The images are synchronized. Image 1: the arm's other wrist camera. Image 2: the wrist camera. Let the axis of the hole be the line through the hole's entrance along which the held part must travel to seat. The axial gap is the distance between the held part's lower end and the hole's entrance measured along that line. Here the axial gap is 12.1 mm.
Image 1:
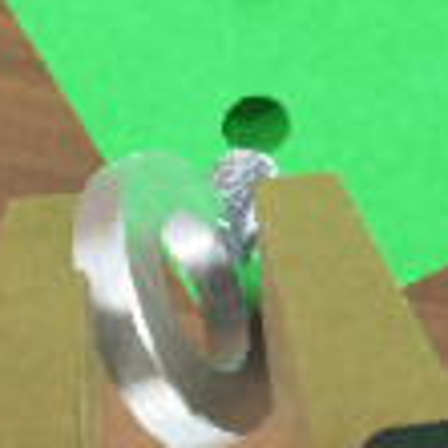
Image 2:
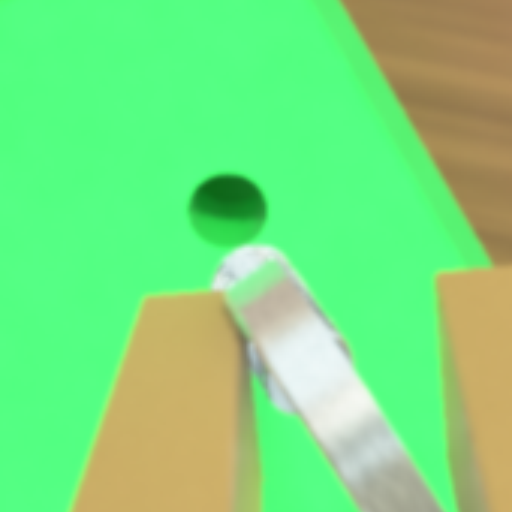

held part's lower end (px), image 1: (247,180)
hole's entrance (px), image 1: (256,126)
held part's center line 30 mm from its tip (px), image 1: (143,375)
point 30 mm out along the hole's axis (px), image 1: (296,291)
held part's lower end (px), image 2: (250,283)
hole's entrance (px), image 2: (227,210)
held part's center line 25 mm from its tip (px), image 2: (380,479)
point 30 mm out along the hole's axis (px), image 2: (211,417)
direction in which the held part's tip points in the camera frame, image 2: [-0.29, -0.21, 0.93]
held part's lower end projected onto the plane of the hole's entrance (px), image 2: (253,214)
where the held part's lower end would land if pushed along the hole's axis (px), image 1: (235,124)
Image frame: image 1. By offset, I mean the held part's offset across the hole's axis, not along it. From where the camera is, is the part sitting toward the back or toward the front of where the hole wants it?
front
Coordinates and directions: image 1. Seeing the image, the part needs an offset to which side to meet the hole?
The right
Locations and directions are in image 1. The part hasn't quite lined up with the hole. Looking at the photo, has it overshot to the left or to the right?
It has overshot to the left.
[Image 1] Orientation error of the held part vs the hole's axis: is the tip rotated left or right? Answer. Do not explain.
right
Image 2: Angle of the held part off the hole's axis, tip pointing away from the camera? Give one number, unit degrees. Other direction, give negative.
+1.1
